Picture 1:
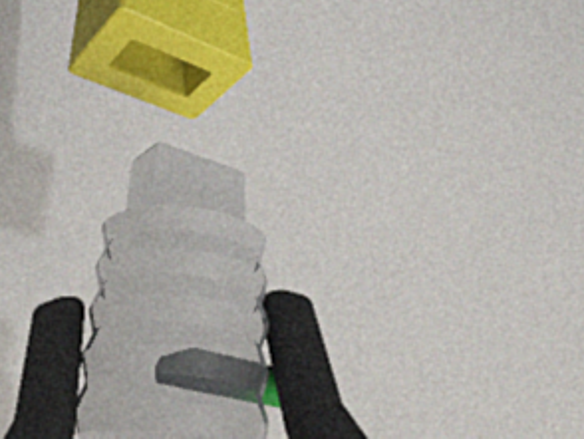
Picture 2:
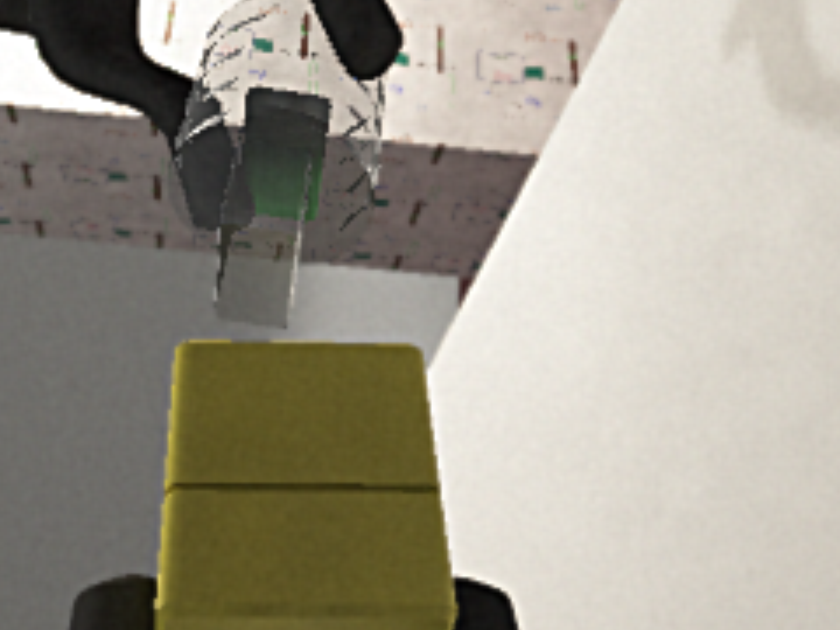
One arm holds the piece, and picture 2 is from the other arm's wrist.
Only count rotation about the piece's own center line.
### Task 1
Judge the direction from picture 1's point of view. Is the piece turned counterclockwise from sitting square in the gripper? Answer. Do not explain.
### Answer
No

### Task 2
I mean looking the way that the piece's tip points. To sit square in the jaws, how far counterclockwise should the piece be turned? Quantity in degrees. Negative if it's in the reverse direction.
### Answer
29

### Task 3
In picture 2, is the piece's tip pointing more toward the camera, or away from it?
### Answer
Toward

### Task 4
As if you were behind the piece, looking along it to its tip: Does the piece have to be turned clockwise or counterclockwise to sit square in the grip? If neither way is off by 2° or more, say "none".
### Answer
Counterclockwise
